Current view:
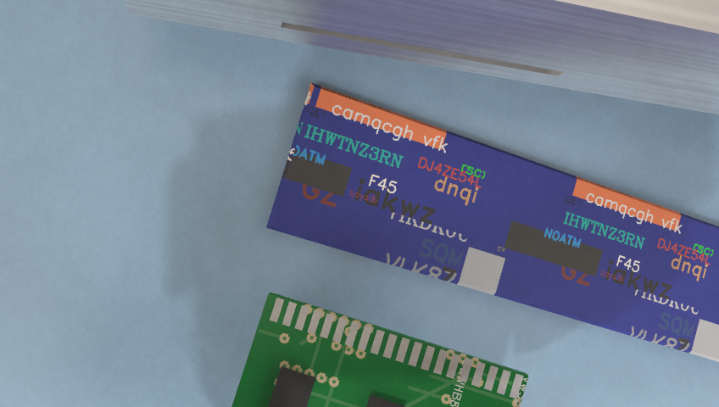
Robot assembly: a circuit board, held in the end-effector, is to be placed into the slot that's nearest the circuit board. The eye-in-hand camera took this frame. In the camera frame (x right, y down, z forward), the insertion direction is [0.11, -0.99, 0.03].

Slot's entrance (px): x=428, y=50
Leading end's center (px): x=398, y=332
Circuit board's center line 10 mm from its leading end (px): x=378, y=396
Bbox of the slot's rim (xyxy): [280, 22, 566, 75]
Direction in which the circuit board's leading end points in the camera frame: [0.30, -0.95, 0.07]
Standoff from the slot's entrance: 41.6 mm
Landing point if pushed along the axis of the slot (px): x=427, y=63
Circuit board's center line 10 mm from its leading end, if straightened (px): x=391, y=398
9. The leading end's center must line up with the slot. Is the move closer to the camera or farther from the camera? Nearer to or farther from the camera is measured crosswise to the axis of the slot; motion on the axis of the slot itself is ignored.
Closer
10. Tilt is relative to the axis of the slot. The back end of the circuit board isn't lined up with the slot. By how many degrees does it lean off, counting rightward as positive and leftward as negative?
-11°
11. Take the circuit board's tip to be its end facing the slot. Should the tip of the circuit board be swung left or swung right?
It should be swung left.
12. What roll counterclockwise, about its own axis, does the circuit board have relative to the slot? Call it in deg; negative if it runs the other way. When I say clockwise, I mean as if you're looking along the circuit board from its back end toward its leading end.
13
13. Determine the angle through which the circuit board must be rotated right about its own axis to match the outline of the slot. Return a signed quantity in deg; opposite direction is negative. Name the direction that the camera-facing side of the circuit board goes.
13
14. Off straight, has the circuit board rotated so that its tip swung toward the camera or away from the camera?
Away from the camera
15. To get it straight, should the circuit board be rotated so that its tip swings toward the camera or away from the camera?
Toward the camera
